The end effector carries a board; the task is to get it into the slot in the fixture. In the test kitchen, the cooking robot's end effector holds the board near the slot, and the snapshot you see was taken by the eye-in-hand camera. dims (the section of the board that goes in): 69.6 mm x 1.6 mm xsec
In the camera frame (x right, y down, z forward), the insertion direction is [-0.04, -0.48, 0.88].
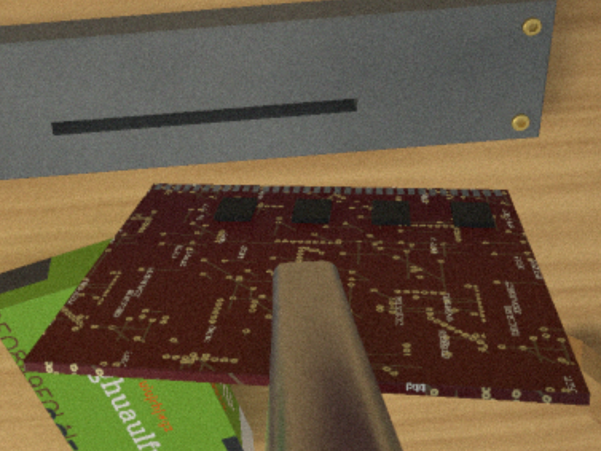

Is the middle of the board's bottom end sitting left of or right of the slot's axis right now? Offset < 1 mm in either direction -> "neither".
Right
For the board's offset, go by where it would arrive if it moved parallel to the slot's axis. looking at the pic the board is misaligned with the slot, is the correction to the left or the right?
to the left
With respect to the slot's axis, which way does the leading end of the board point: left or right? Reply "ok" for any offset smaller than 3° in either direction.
Right
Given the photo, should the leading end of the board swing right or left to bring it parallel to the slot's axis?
Left
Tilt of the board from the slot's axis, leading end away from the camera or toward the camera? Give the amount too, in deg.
Away, 16°
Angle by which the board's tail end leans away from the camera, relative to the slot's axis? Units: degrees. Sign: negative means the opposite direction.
-16
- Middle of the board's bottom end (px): (324, 189)
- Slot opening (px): (204, 116)
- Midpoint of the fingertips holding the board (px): (305, 310)
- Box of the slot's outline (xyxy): [50, 98, 357, 135]
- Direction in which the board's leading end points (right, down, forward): [0.18, -0.25, 0.95]
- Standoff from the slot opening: 34.6 mm
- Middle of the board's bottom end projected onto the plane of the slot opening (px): (301, 105)
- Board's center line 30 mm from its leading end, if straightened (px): (350, 291)
